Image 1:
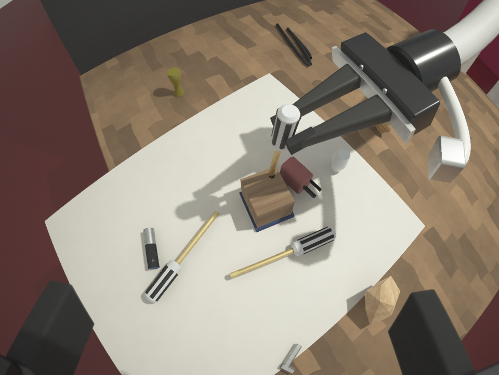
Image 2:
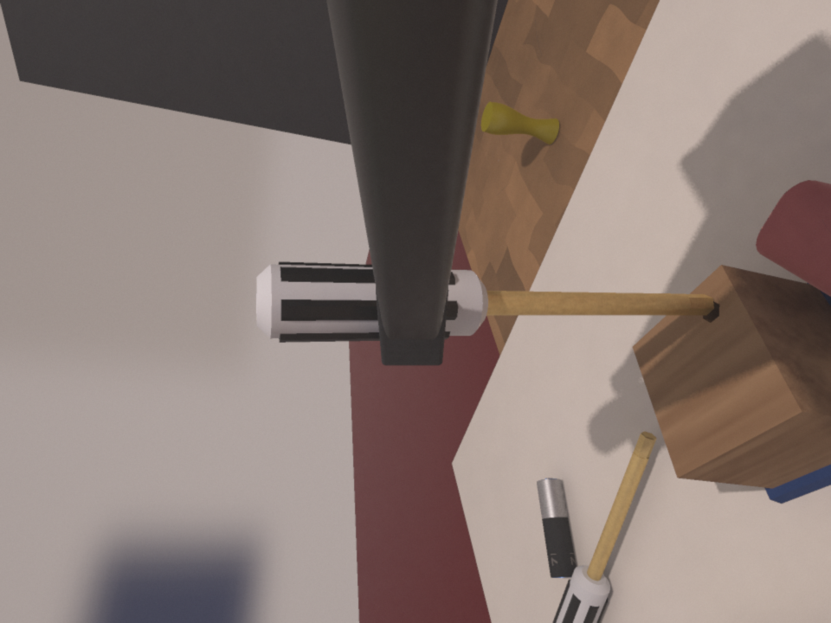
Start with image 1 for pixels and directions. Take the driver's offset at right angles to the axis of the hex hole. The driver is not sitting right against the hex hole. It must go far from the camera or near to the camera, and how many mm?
Near to the camera, by 2.3 mm.
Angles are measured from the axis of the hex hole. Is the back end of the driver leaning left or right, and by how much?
Right, 4°
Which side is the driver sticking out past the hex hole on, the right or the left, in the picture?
left
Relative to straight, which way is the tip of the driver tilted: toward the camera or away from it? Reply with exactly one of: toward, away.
away
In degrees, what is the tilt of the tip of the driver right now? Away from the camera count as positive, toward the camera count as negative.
+10°
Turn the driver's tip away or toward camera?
toward
